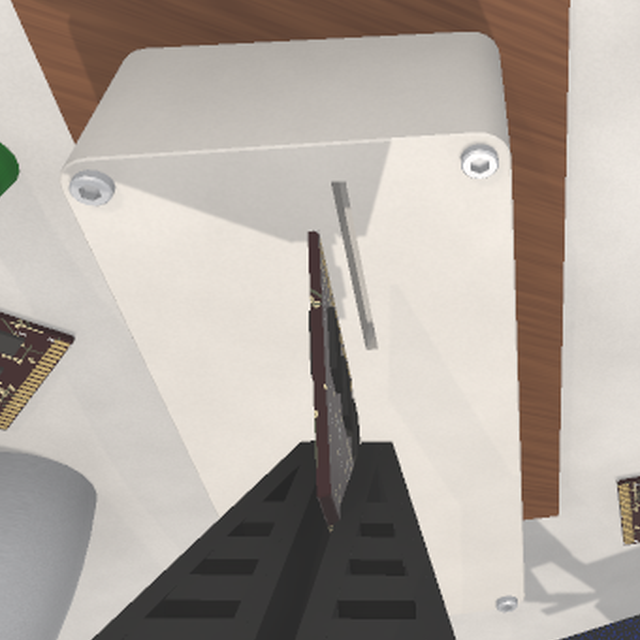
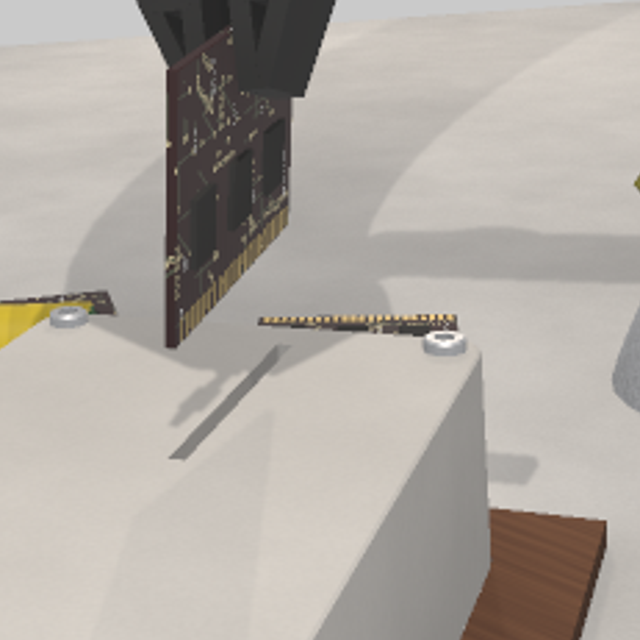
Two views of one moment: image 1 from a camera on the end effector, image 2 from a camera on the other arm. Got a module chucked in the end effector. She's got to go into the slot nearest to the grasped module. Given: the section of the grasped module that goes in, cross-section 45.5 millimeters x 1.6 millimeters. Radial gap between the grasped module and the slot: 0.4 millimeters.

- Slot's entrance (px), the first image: [356, 273]
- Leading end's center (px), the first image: [332, 313]
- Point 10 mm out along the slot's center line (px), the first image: [352, 315]
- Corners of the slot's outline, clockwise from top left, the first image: [330, 182], [345, 181], [378, 349], [366, 350]
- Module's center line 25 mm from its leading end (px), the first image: [340, 457]
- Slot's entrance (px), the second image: [235, 396]
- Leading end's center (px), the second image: [231, 281]
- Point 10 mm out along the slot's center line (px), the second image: [231, 328]
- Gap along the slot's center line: 15 mm
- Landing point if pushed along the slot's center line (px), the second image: [237, 379]
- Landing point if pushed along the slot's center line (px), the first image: [340, 249]

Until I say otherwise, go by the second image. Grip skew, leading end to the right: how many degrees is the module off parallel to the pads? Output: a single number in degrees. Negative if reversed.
-14

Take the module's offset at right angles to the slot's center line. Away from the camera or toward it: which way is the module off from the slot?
away

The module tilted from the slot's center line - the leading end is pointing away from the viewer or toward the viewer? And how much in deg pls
Away, 9°

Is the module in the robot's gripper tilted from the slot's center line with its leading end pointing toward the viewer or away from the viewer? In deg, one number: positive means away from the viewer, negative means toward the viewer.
+9

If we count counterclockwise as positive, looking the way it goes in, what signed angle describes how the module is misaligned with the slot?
-2°

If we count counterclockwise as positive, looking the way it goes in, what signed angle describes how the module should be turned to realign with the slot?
2°

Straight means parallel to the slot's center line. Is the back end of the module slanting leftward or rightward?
It slants rightward.

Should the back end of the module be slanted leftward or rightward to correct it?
It should be slanted leftward.
